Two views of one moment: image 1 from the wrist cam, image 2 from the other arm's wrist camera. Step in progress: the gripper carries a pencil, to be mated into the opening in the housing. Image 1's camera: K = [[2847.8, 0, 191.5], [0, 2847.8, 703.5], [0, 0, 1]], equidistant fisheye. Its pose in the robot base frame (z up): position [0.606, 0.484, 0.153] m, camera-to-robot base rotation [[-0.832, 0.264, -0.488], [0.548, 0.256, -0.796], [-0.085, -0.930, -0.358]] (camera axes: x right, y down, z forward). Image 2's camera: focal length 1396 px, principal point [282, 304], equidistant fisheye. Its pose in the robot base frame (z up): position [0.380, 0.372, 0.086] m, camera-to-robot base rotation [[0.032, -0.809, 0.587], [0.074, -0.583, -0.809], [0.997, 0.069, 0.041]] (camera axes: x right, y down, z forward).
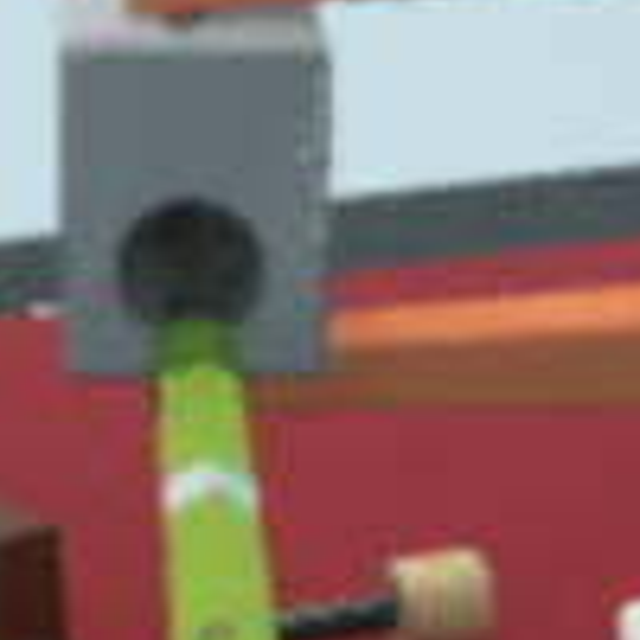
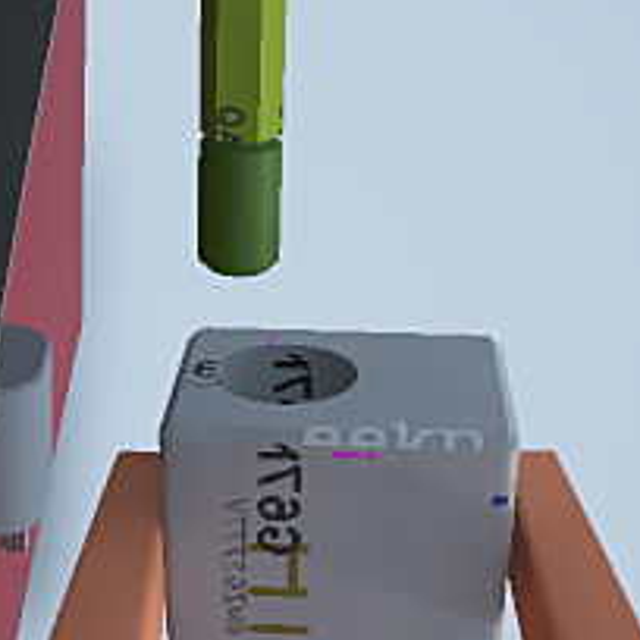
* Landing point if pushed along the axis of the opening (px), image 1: [191, 318]
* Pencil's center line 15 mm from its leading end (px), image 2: [241, 122]
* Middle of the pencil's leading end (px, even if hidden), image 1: [194, 355]

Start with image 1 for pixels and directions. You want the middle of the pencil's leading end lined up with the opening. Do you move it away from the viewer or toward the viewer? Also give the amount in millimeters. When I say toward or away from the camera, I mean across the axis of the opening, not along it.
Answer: Toward, 4.8 mm
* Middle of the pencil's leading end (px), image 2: [238, 266]
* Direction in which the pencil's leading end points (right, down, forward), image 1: [-0.03, -0.41, 0.91]

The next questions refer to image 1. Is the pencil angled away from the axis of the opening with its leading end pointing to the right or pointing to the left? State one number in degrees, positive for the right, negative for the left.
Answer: -0.4
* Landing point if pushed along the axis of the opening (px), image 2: [239, 371]
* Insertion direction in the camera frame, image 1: [-0.02, -0.43, 0.90]
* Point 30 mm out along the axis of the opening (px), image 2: [287, 90]
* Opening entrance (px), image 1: [190, 272]
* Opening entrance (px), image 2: [285, 372]
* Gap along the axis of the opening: 11.7 mm

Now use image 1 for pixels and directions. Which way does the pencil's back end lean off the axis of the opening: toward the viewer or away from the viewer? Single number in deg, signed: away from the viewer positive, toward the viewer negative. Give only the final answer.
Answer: -1.2
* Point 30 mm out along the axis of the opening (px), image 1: [197, 368]

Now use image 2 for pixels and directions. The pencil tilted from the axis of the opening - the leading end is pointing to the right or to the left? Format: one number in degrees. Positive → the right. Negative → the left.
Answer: -1.2
